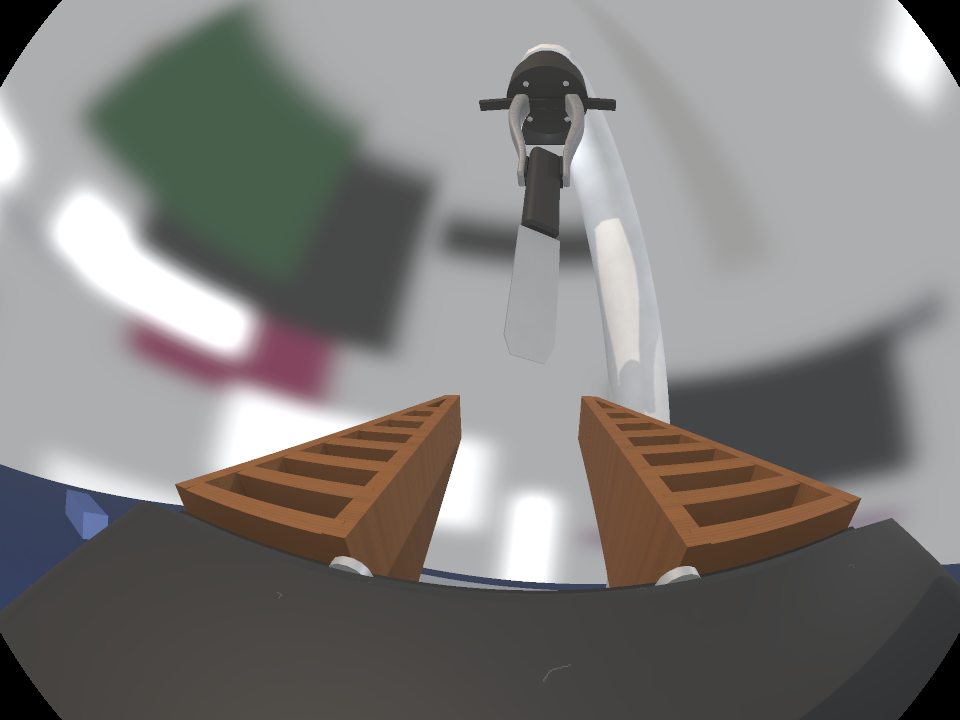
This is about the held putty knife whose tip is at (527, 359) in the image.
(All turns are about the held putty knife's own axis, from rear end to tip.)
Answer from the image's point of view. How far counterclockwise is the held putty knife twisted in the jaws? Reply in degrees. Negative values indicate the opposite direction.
-29
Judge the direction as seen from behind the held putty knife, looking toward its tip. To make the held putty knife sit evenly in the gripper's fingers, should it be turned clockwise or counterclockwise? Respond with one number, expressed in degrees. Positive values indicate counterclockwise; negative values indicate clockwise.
-29
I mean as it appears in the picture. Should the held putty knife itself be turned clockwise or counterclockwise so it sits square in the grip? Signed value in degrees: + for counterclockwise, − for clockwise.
29
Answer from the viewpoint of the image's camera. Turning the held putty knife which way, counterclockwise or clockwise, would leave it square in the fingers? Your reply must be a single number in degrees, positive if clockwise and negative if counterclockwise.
-29
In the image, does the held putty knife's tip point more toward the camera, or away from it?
Toward
